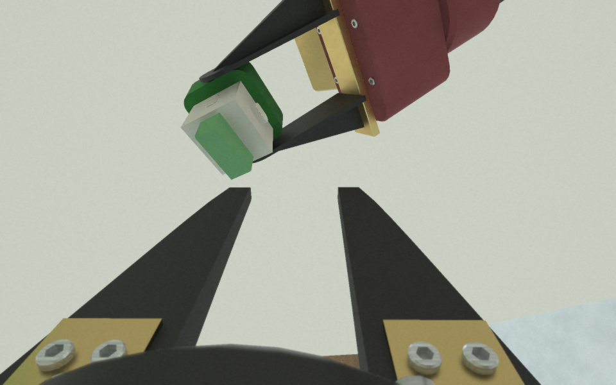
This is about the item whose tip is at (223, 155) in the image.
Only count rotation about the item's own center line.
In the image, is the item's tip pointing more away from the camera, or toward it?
Toward
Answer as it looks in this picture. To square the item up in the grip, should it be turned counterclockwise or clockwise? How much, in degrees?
Clockwise, 5 deg
